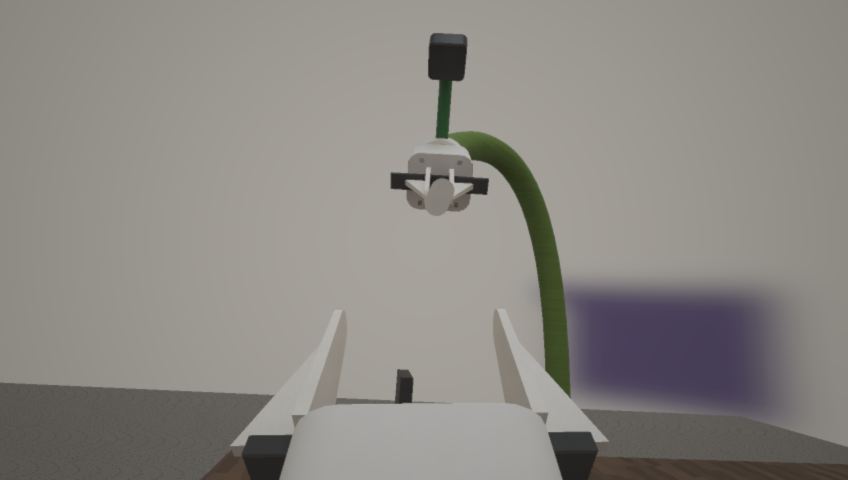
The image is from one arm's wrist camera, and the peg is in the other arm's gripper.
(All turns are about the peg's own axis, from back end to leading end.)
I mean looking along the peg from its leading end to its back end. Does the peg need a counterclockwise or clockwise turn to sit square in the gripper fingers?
Counterclockwise
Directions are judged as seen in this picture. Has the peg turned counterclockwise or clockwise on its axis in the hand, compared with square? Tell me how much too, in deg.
Clockwise, 19.4 degrees
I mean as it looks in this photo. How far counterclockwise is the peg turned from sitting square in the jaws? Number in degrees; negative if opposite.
-19.4
